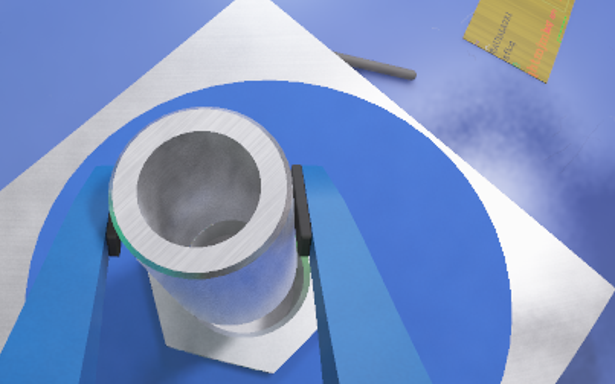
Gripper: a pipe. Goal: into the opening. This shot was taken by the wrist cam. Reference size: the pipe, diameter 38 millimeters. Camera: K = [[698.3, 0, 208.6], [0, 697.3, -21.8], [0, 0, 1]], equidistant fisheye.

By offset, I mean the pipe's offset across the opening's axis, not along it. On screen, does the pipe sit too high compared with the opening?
No
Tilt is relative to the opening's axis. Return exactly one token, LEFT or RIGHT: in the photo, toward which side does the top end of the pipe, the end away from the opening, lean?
LEFT
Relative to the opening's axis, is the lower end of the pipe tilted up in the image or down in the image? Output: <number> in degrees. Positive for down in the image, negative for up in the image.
+1
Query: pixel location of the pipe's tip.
(230, 261)
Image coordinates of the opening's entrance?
(244, 272)
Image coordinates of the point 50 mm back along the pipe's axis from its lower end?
(207, 209)
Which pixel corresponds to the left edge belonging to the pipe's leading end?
(164, 263)
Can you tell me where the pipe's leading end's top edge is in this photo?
(229, 200)
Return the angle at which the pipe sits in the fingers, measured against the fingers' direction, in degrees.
65°
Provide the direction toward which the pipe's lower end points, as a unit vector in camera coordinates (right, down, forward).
[0.13, 0.60, 0.79]
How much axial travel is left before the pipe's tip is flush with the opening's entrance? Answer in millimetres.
Hard to tell from nearly end-on: probably 14 to 38 mm. A look from the side would help.
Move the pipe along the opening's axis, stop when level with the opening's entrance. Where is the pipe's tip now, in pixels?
(226, 275)
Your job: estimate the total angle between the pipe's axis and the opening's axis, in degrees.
9°
